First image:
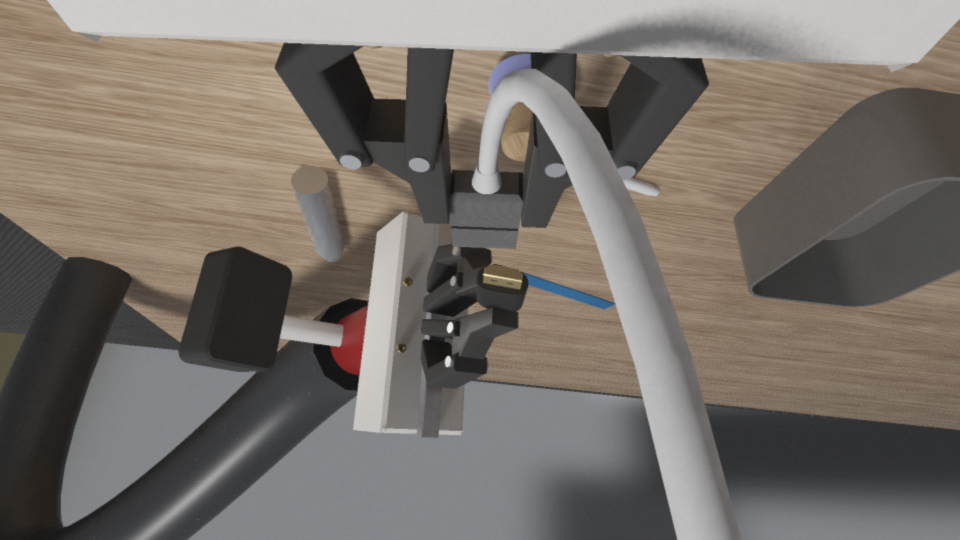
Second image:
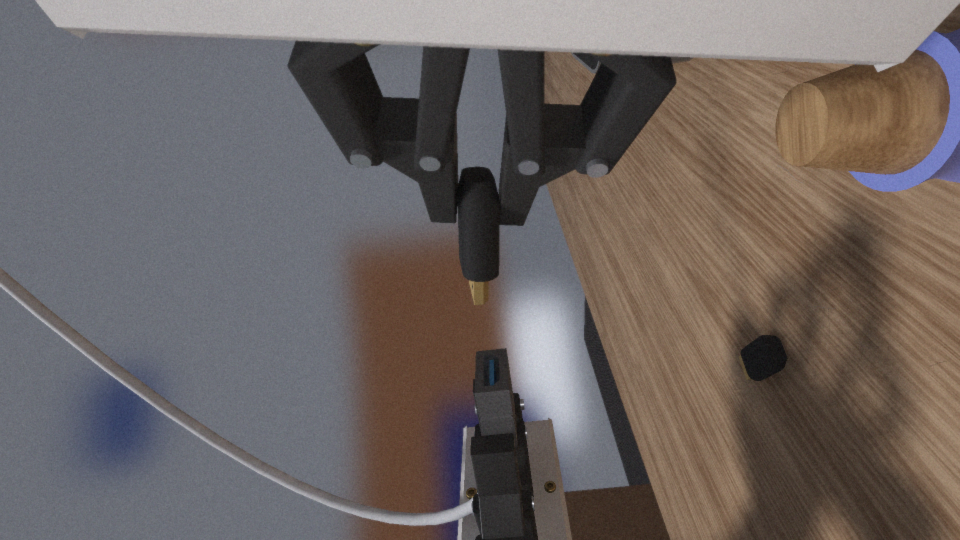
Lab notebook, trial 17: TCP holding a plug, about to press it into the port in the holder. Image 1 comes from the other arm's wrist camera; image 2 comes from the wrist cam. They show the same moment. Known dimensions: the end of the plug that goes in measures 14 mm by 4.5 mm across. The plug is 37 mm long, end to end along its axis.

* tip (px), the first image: (503, 272)
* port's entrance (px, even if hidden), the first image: (484, 233)
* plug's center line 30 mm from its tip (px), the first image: (500, 297)
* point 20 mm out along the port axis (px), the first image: (483, 265)
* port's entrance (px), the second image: (491, 369)
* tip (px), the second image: (478, 293)
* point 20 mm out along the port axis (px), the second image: (482, 316)
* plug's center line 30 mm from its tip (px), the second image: (477, 198)
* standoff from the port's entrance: 24 mm
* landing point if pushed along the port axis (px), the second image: (489, 354)
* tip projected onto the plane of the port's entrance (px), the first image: (508, 236)
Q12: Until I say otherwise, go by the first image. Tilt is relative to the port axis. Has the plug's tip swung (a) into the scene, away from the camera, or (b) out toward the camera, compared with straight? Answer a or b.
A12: b
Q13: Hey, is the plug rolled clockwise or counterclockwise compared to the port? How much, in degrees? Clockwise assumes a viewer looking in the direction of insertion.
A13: counterclockwise, 8°
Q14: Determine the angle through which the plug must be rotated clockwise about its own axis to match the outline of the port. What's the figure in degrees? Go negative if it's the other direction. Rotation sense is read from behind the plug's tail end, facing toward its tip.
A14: 8
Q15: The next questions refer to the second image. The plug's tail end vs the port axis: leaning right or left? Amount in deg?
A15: right, 8°
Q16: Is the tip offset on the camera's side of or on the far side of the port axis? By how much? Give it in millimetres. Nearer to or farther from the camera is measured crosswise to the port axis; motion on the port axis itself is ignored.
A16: far side, 7 mm
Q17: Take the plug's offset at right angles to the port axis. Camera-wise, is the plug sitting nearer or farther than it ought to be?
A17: farther
